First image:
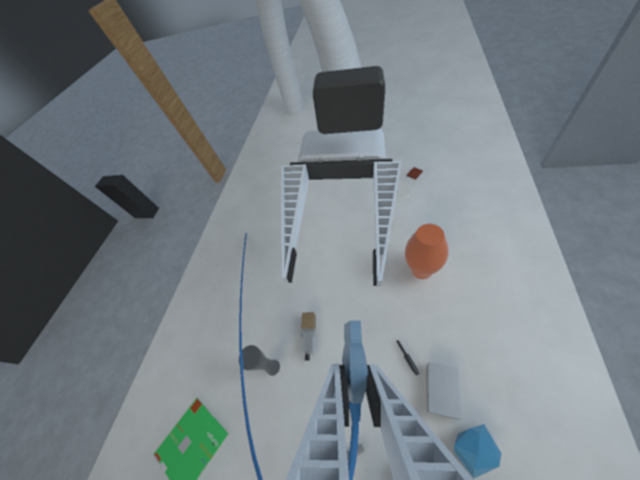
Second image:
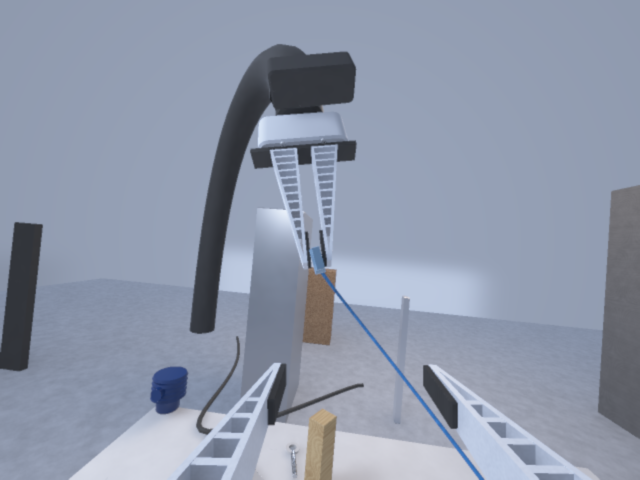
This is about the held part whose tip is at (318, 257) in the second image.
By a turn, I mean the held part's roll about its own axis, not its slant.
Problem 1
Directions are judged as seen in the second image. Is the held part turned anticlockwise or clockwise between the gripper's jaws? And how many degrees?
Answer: 9 degrees anticlockwise

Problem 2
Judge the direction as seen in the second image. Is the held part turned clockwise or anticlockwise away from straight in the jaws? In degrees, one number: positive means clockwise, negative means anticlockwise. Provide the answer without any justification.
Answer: -9
